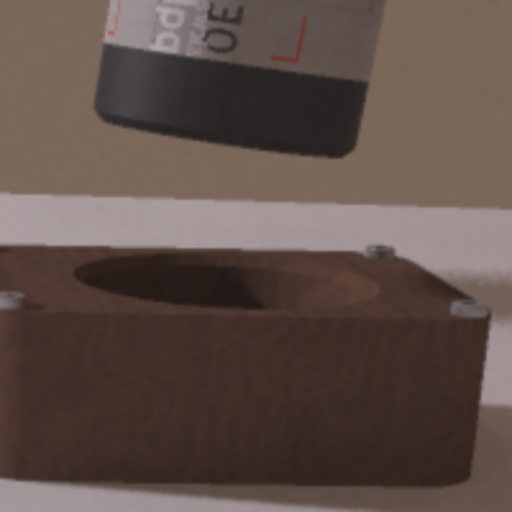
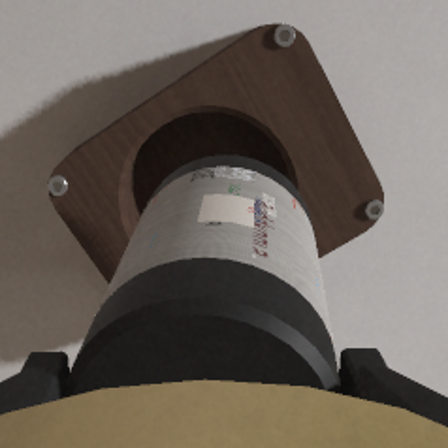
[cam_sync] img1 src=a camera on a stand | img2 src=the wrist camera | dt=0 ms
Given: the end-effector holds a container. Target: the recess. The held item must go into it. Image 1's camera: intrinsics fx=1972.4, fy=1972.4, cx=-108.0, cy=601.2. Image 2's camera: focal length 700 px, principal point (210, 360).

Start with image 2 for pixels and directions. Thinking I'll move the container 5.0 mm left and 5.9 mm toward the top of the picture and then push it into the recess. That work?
No. Tilt the container's back end 5 deg right and 5 deg toward the top of the picture, pivoting on its leading end. Then make that move, and guide it straight in.
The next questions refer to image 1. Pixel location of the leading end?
(221, 138)
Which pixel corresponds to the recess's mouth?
(224, 279)
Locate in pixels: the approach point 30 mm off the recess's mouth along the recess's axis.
(237, 119)
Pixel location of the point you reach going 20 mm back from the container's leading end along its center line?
(241, 30)
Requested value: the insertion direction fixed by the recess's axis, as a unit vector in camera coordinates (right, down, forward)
[-0.03, 0.94, 0.34]
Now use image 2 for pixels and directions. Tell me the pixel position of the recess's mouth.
(208, 200)
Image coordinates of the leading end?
(226, 239)
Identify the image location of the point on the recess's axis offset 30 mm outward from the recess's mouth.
(209, 223)
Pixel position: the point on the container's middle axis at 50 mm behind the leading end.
(216, 316)
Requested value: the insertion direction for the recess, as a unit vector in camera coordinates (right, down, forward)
[-0.01, -0.42, 0.91]
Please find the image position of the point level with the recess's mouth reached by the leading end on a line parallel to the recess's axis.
(224, 218)
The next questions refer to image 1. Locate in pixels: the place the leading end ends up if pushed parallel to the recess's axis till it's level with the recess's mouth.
(211, 272)
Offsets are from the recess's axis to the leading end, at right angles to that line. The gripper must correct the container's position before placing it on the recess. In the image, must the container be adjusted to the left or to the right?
To the right
